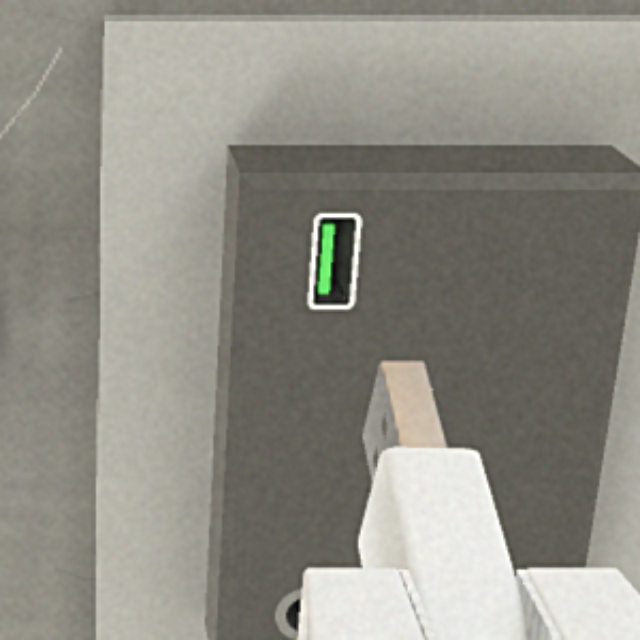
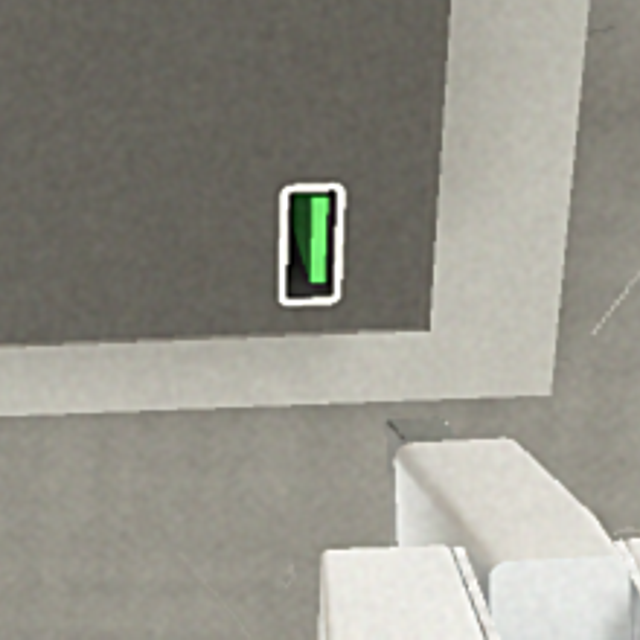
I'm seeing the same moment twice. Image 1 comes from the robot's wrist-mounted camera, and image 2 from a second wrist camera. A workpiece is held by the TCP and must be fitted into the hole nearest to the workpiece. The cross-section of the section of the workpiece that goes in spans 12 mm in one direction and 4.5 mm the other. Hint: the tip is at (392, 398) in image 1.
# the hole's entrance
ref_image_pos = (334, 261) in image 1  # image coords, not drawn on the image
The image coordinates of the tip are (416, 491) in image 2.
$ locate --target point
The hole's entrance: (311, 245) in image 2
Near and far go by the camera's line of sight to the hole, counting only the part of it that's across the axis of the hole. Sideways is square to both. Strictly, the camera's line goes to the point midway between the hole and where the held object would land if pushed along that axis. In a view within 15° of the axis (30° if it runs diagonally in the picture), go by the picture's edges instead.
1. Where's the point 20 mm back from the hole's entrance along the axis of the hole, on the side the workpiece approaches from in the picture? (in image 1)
(371, 330)

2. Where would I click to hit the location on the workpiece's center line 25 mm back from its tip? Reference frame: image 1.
(444, 619)

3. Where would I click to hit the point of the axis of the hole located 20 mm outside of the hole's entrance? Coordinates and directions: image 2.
(351, 364)

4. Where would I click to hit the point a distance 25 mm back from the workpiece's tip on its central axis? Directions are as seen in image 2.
(516, 619)

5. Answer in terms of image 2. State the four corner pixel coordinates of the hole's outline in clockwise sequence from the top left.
(287, 191), (338, 189), (333, 297), (284, 299)

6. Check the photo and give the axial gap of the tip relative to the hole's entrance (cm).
3.7 cm

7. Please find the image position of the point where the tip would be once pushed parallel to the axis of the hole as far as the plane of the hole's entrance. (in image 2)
(329, 248)

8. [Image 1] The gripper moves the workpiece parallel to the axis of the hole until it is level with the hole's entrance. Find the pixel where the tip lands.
(320, 258)

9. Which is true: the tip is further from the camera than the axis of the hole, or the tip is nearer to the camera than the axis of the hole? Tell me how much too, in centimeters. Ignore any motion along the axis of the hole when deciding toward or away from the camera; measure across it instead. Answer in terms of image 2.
Further, 0.1 cm

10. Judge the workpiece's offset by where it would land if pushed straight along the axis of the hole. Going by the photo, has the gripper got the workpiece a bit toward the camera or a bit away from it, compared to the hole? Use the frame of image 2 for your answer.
A bit away from the camera, 1 mm.

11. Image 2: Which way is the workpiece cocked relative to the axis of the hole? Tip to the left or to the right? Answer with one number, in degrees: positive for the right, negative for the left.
-8

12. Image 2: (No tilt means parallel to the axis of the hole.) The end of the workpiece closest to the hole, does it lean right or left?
It leans left.

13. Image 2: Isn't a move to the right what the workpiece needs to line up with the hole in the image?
No

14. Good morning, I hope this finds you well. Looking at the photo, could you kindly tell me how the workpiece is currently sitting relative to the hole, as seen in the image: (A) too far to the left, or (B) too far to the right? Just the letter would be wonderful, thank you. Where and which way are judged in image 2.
B

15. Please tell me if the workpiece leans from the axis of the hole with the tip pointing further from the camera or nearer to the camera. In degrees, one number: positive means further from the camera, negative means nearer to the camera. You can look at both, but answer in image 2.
19

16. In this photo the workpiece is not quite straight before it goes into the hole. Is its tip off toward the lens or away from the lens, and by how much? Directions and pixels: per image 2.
Away from the lens, 19°

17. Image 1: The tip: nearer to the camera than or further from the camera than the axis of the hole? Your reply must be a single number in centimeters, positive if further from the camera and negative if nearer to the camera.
-0.1

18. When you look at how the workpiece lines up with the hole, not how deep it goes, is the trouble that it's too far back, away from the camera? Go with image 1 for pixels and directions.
No
